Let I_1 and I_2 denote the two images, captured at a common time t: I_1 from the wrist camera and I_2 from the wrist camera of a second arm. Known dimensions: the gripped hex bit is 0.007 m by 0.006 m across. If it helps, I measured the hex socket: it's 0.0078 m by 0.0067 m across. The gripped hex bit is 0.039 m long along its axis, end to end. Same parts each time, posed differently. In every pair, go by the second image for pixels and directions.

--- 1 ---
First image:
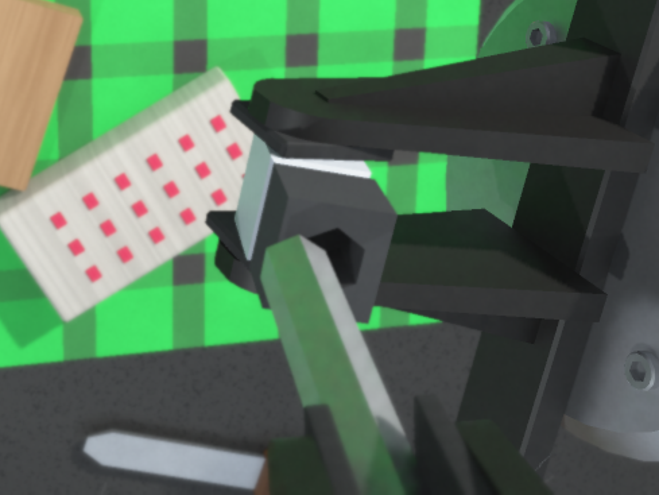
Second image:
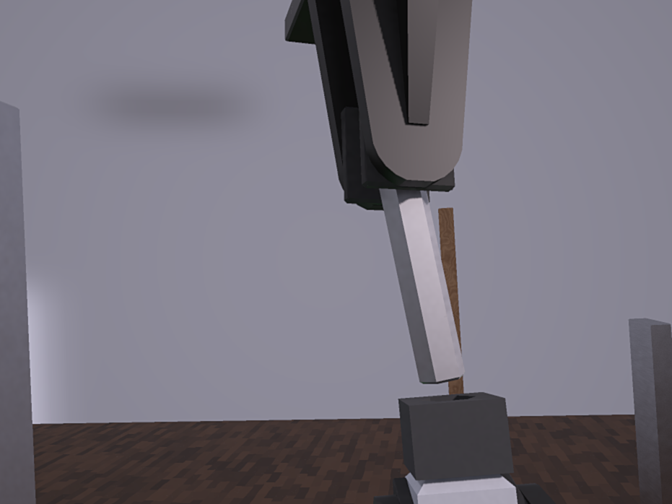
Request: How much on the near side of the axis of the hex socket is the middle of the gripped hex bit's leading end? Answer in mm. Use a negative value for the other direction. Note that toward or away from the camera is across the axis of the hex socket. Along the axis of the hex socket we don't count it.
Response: -4.5

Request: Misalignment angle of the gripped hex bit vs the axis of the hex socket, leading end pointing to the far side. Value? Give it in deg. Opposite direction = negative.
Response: +6

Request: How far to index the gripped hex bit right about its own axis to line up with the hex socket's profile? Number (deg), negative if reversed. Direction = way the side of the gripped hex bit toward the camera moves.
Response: -4

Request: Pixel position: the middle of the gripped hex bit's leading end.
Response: [443, 379]

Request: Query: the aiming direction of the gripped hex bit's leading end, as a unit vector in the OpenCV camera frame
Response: [0.20, 0.98, -0.06]

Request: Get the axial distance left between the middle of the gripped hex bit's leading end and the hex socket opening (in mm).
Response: 2.3 mm

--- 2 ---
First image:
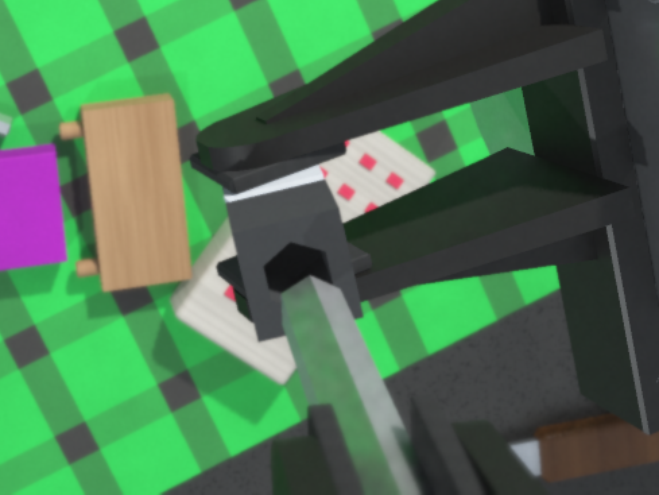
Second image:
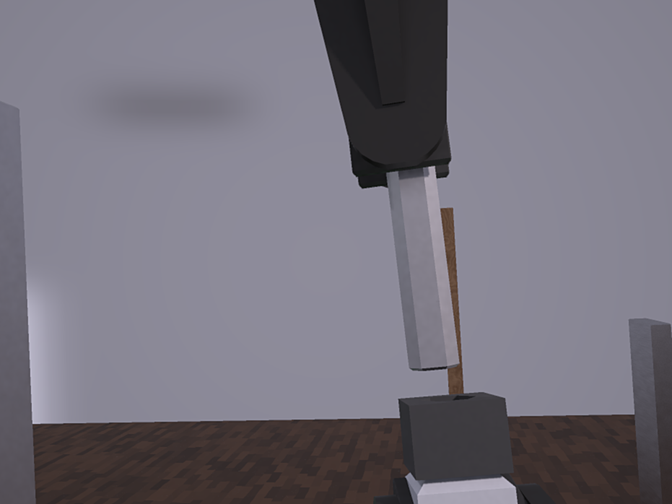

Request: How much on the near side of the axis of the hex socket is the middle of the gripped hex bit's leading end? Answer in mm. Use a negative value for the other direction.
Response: +0.6

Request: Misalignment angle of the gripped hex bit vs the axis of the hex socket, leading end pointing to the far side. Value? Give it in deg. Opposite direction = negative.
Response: +2

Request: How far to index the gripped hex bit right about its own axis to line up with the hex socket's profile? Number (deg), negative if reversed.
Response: +10

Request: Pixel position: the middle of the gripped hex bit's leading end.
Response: [434, 368]

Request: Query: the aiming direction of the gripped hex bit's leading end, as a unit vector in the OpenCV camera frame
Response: [0.10, 0.99, -0.11]

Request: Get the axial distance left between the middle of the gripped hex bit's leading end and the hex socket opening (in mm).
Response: 4.2 mm

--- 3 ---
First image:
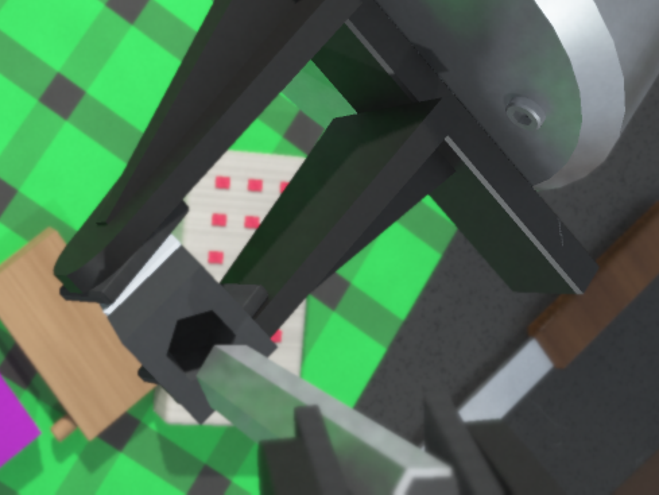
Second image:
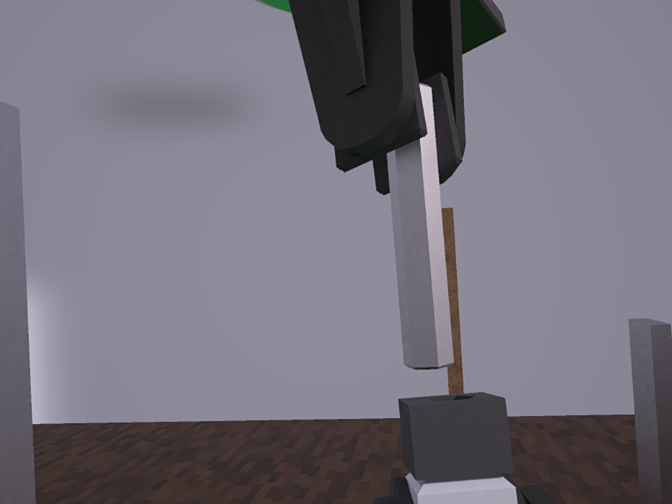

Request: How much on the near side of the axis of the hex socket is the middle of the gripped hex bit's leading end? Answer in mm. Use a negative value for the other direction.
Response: +0.4

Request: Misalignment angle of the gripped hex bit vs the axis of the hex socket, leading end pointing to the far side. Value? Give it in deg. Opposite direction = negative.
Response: +7

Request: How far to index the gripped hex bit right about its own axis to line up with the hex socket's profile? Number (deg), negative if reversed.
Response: +18

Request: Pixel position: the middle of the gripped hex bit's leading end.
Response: [428, 366]

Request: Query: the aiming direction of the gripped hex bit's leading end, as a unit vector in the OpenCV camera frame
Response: [0.08, 1.00, -0.01]

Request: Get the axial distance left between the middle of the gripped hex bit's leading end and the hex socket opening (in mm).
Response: 4.6 mm

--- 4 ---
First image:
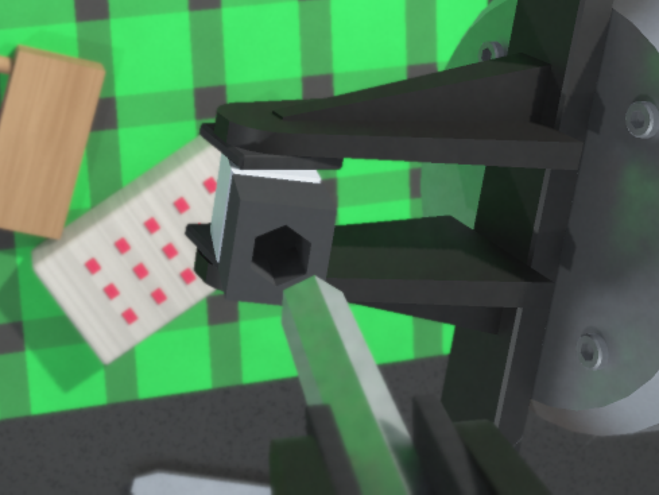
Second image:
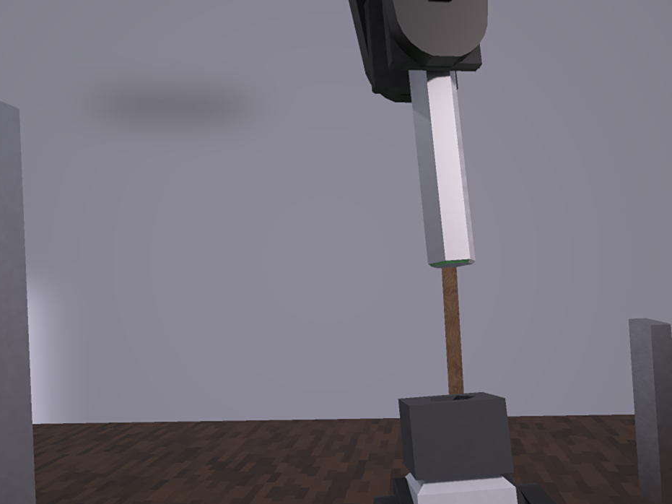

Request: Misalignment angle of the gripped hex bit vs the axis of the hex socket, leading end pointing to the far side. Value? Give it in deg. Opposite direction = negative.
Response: 0

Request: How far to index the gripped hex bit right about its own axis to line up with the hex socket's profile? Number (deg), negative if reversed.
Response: -4

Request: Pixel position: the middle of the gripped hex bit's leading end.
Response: [452, 265]

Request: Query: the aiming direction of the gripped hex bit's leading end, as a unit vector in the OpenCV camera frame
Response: [0.08, 0.99, -0.13]

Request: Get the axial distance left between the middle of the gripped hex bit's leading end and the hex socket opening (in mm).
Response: 18.5 mm
